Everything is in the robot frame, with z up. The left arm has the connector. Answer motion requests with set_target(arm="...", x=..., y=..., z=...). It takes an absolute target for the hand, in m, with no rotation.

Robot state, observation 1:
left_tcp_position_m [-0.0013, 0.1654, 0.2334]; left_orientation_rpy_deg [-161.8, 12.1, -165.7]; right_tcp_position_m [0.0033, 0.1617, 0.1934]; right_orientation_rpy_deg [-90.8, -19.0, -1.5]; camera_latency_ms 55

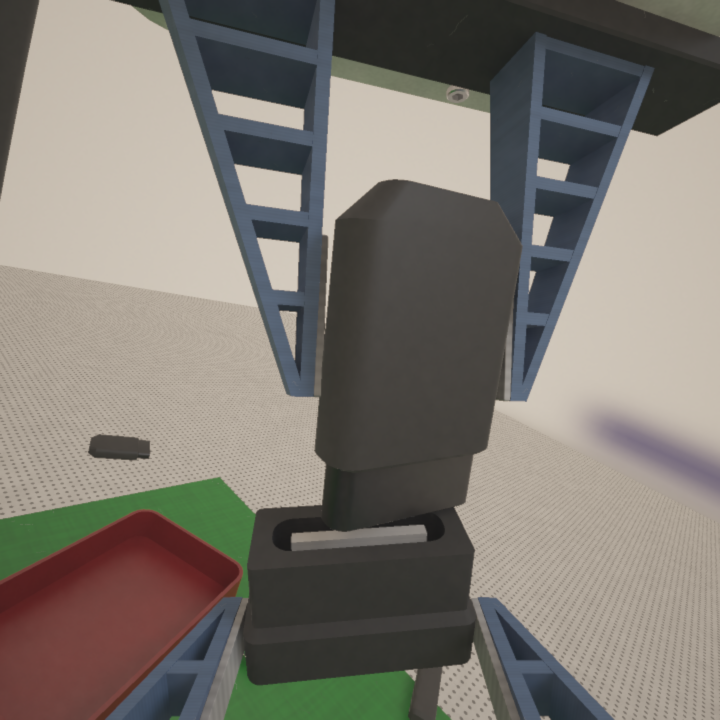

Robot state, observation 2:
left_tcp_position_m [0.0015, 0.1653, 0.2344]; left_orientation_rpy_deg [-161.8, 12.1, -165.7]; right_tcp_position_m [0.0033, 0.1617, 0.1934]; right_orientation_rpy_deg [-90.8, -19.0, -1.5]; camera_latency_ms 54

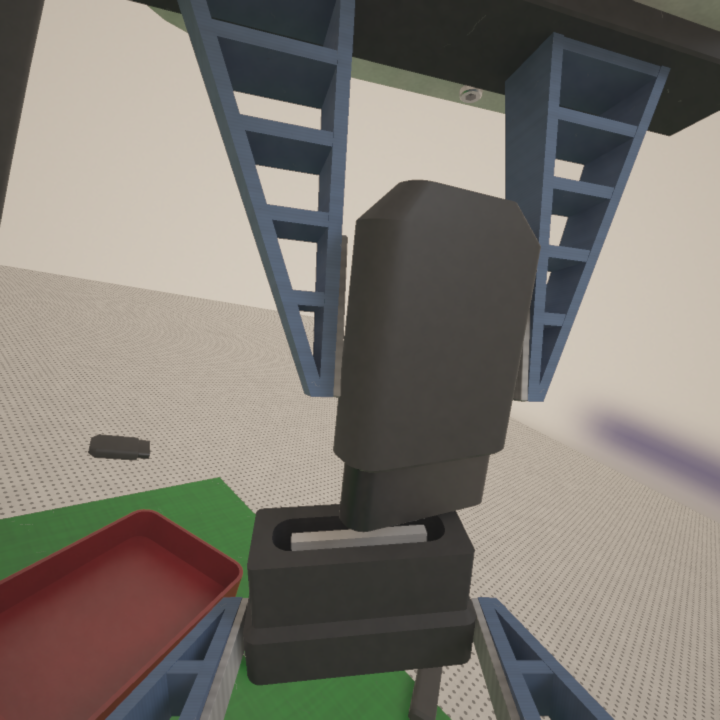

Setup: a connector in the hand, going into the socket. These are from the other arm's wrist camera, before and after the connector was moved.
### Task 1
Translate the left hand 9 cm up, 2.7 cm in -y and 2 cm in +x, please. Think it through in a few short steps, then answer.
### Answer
Now at [0.0015, 0.1653, 0.2344]
Move by [0.0200, -0.0270, 0.0900]
x: 0.0015 + 0.0200 = 0.0215
y: 0.1653 - 0.0270 = 0.1383
z: 0.2344 + 0.0900 = 0.3244
Answer: set_target(arm="left", x=0.0215, y=0.1383, z=0.3244)
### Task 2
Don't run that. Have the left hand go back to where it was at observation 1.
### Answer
set_target(arm="left", x=-0.0013, y=0.1654, z=0.2334)
